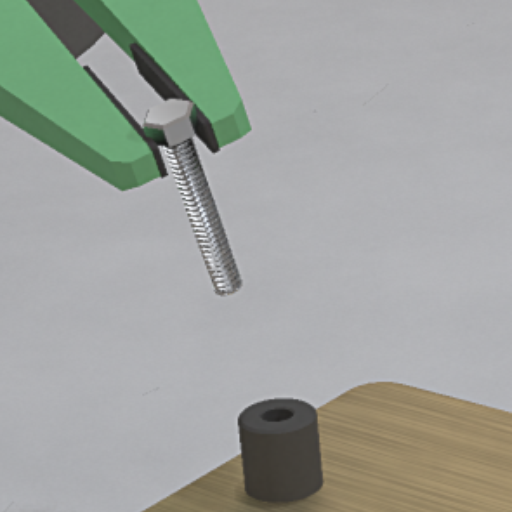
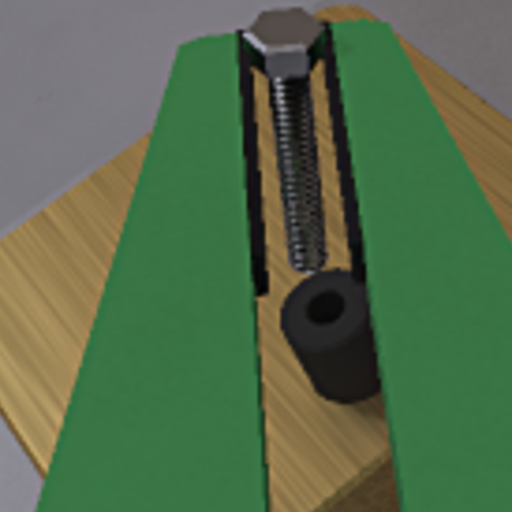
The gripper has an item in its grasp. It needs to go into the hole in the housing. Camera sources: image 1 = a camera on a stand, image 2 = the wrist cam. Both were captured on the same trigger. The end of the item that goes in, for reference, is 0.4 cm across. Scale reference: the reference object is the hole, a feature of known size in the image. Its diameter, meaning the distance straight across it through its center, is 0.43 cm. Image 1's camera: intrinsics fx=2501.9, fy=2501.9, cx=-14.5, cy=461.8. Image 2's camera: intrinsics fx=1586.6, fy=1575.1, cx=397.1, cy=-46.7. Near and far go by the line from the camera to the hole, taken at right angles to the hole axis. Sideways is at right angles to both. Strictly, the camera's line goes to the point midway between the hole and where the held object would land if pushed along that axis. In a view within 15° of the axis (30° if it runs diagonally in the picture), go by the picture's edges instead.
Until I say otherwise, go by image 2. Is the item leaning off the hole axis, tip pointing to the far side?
no
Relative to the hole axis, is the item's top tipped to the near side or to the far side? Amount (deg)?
far side, 3°
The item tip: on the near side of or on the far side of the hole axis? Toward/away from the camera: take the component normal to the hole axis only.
near side
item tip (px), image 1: [228, 287]
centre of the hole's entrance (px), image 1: [276, 413]
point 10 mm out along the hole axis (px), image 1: [270, 345]
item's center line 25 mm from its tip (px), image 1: [174, 131]
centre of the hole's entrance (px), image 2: [325, 306]
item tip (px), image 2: [308, 261]
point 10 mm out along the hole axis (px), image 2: [296, 250]
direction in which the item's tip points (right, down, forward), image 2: [0.05, 0.84, 0.55]
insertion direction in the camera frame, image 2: [0.27, 0.72, 0.64]
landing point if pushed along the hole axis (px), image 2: [356, 355]
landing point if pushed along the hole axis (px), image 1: [240, 398]
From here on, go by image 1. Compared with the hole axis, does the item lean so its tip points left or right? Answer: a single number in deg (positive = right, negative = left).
11
